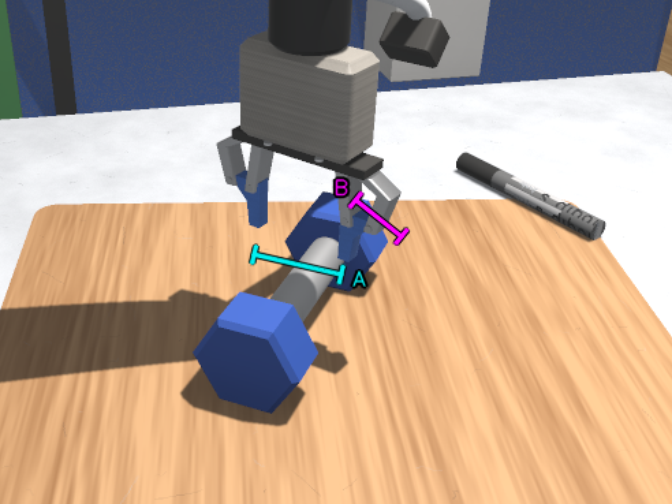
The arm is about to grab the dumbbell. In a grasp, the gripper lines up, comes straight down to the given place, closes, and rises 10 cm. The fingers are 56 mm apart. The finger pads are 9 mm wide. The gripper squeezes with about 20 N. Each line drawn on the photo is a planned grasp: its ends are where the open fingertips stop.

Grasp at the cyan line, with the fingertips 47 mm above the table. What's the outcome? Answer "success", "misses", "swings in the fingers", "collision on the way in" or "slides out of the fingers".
misses
